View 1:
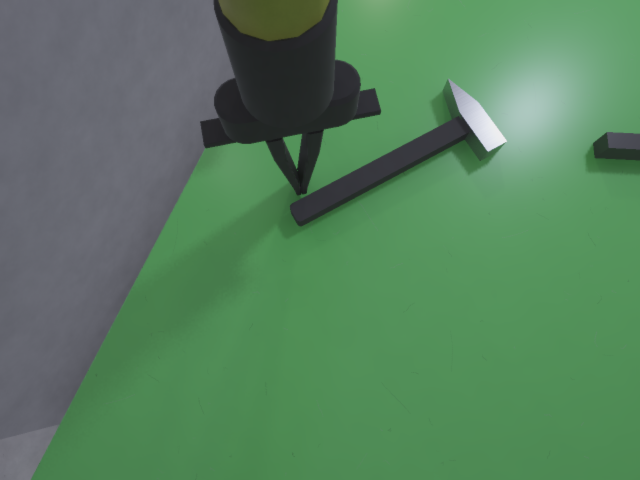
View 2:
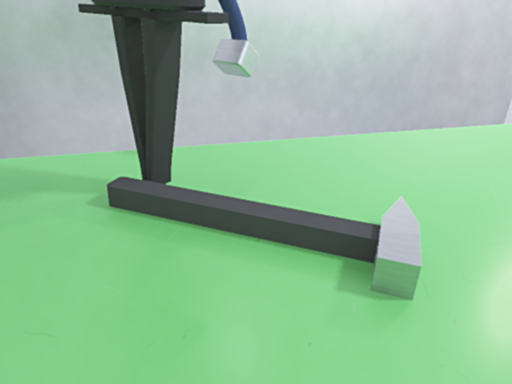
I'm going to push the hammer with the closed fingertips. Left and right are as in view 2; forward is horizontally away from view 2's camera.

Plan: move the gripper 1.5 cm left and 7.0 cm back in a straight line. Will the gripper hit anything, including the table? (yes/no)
yes
